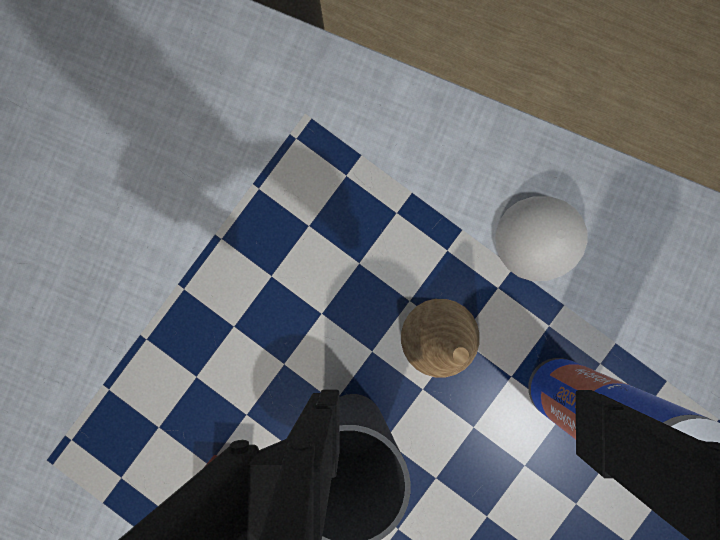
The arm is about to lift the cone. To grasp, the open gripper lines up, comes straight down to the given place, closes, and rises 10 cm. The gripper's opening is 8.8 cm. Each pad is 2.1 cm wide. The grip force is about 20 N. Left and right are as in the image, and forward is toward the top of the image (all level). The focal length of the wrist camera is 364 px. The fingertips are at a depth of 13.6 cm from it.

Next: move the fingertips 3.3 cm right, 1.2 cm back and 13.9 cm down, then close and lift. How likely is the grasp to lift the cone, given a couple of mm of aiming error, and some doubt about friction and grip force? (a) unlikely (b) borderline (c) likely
c

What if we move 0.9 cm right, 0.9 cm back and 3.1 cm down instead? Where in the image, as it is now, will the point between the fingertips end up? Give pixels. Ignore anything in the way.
(459, 415)

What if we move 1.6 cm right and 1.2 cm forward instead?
(499, 389)

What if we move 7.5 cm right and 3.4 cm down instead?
(597, 392)
